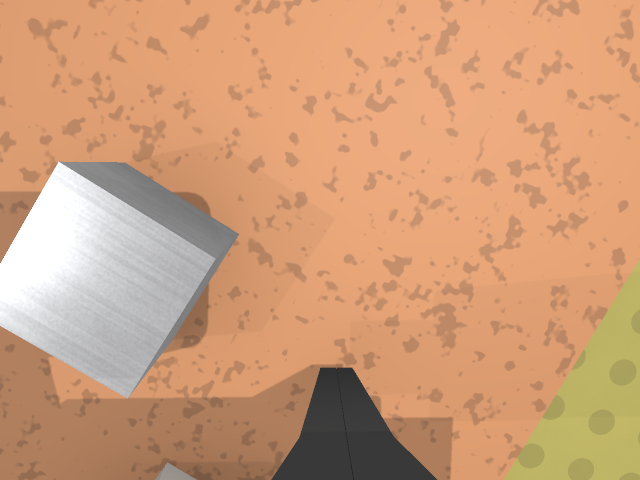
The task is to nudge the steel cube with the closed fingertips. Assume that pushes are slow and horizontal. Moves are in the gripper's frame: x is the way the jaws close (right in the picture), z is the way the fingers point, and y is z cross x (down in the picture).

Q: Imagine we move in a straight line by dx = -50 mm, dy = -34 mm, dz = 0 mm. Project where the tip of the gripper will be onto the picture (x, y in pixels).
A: (186, 281)

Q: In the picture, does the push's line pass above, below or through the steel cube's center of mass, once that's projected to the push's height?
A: Through it

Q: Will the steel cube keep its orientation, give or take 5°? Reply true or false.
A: true

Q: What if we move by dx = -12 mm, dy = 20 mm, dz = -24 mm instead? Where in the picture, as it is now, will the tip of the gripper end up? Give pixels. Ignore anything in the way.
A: (300, 472)

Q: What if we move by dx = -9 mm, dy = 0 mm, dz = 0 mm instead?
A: (309, 376)
